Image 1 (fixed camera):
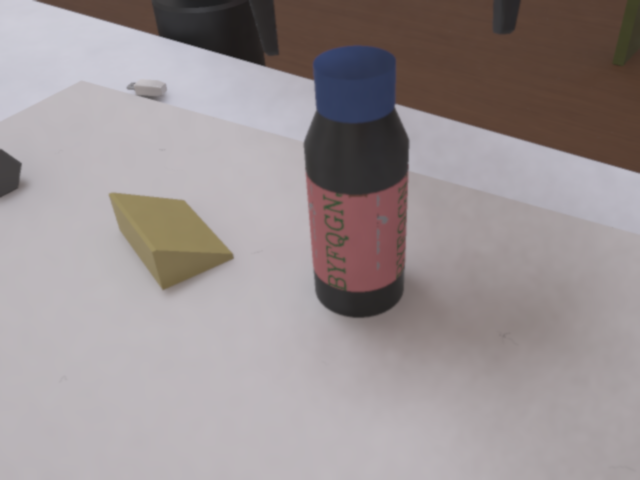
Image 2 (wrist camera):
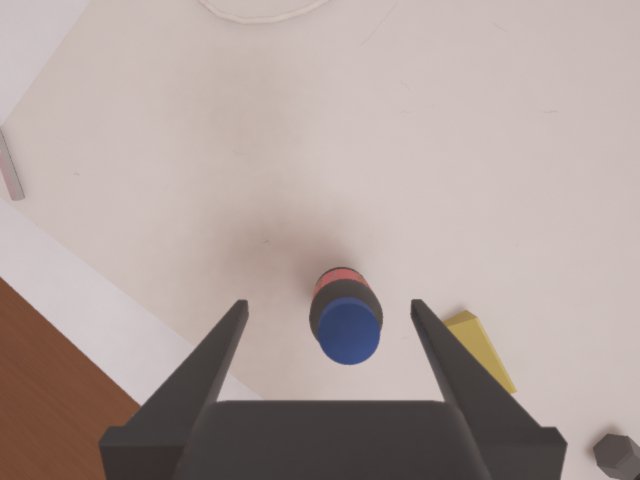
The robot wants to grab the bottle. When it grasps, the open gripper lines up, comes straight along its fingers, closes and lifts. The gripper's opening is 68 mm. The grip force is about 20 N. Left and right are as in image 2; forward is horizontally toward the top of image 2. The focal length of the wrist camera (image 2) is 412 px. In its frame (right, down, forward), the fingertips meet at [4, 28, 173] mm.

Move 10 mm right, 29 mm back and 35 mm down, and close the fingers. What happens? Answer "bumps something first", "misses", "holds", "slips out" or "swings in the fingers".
slips out

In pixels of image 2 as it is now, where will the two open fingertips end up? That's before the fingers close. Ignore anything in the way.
[282, 351] and [417, 351]

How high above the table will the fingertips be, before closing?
79 mm

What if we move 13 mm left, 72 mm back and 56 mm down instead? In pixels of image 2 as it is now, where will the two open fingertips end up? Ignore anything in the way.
[244, 414] and [365, 414]

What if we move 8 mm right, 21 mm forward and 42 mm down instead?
[278, 251] and [409, 250]
